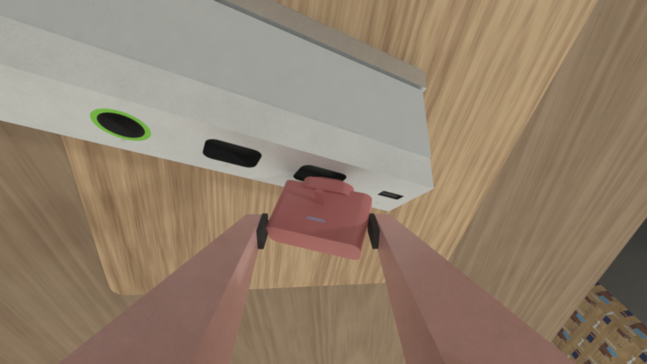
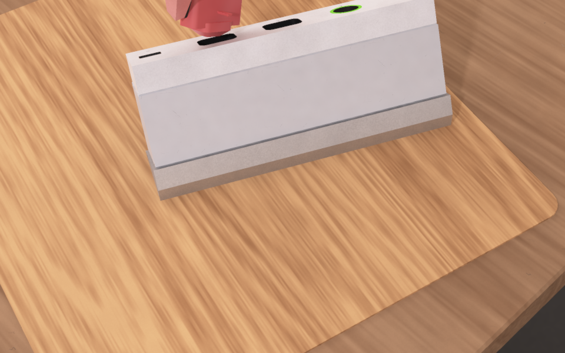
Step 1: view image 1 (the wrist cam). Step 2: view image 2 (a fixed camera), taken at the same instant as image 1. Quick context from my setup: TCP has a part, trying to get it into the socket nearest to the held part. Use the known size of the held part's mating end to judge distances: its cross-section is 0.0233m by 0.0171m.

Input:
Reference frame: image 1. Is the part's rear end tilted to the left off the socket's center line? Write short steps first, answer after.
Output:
Leading end at [331, 184]
30 mm back along its center line: [312, 241]
If it were straight, that would be at [329, 247]
The difference has a component of 17.0 px to the left
At about 2.38 px/mm, that's 17.0 / 2.38 = 7.1 mm
Its rear end leans asin(7.1 / 30) = 14° that way, so its leading end points to the right
=> yes
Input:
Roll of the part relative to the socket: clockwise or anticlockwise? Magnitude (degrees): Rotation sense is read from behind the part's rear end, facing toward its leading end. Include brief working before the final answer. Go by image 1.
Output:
Across its leading end, its midline runs from [319, 182] to [344, 186]
Matched to the socket, that would run from [320, 178] to [342, 190]
So it's rolled about 32° anticlockwise
=> anticlockwise, 32°
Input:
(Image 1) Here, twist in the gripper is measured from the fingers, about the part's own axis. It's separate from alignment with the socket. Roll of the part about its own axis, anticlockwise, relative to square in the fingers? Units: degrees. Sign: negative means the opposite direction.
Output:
6
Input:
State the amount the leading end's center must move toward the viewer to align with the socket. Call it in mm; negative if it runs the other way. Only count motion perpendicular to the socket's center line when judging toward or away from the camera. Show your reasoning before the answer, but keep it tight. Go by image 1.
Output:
Image 1: leading end at [331, 184], socket at [319, 177]
Image 2: leading end at [209, 35], socket at [216, 39]
Let g be the gap along the axis, d the offset away from image 1's camera, and s the offset to the right in image 1
s ≈ 5.8 mm
In image 1 it looks 3.2 mm out along the axis: 0.89 g + 0.46 d - 0.01 s = 3.2
In image 2 it looks -3.8 mm across the axis (right is positive): -0.55 d - 0.84 s = -3.8
Solving: g = 4.7 mm, d = -1.9 mm
=> -1.9
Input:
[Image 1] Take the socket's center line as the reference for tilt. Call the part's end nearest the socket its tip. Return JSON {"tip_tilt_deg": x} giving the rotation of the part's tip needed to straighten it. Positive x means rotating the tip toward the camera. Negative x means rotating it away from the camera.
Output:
{"tip_tilt_deg": 9}
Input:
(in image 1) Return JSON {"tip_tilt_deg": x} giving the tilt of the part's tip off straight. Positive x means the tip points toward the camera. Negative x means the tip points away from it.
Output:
{"tip_tilt_deg": -9}
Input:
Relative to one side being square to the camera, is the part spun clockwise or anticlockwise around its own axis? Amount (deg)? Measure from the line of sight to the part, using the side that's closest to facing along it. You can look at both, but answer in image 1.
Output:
anticlockwise, 14°
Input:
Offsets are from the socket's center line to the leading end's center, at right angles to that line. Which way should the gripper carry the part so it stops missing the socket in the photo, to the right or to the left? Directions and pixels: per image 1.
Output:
It should carry it to the left.
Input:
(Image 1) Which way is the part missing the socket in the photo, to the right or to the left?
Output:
It's missing it to the right.
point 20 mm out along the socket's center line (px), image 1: [317, 216]
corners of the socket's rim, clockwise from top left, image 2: [195, 41], [232, 32], [238, 37], [200, 46]
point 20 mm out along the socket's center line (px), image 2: [210, 7]
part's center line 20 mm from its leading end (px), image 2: [212, 1]
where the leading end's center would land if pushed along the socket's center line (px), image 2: [211, 42]
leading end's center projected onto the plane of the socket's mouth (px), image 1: [332, 175]
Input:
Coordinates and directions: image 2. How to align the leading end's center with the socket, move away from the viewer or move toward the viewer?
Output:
away
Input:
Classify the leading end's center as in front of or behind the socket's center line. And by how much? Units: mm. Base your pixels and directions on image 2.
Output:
in front, 4.8 mm
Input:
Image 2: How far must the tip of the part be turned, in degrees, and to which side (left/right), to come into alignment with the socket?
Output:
16 degrees, right
